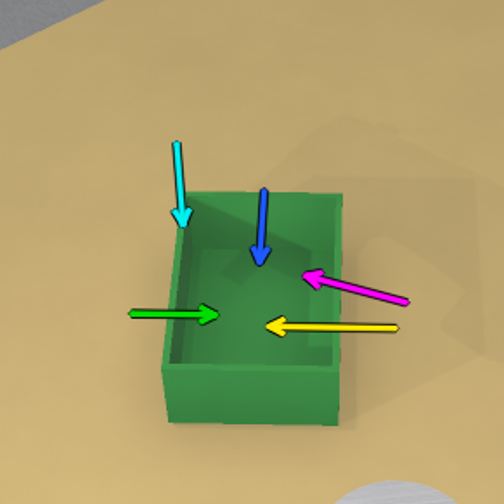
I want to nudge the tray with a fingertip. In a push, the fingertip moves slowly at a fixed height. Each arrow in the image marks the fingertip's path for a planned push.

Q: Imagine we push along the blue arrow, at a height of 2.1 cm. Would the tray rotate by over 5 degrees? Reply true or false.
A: false
